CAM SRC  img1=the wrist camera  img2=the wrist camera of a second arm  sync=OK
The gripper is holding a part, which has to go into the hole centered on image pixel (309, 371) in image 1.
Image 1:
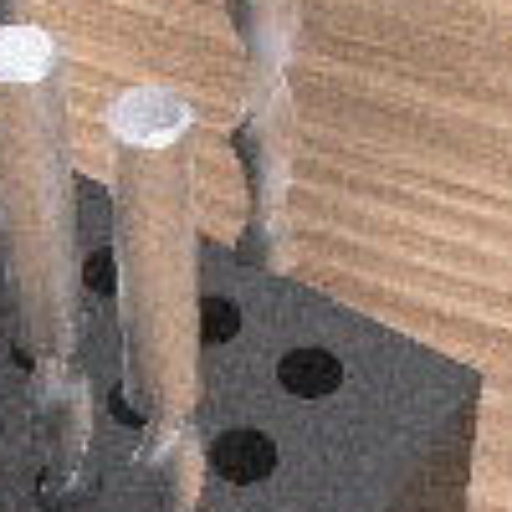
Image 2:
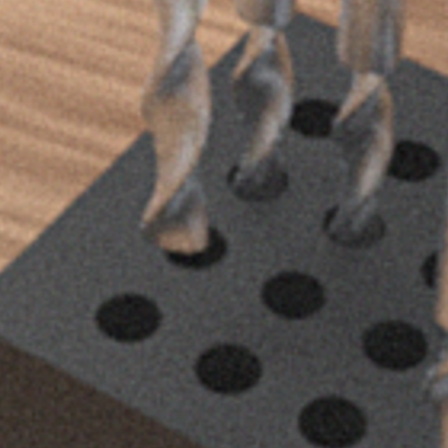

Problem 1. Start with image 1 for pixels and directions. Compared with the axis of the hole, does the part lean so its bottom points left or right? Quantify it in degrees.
0 deg

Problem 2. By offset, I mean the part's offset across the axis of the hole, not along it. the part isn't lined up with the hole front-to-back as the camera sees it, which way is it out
back, away from the camera

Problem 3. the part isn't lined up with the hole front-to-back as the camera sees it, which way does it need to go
forward, toward the camera
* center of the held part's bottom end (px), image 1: (263, 261)
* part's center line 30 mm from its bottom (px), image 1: (263, 37)
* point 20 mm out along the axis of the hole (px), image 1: (312, 241)
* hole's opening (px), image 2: (128, 317)
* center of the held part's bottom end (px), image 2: (174, 238)
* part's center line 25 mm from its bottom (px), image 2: (174, 37)
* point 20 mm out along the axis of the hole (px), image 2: (125, 176)
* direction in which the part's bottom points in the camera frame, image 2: [-0.02, 0.69, 0.72]
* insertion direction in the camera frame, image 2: [-0.02, 0.69, 0.72]
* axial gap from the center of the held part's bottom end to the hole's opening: 14 mm
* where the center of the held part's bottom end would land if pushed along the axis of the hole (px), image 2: (174, 336)
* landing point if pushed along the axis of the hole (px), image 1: (263, 352)

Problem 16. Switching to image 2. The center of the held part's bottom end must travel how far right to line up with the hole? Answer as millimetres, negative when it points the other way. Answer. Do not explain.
-5

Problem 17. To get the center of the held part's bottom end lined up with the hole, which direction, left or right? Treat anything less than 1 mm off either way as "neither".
left
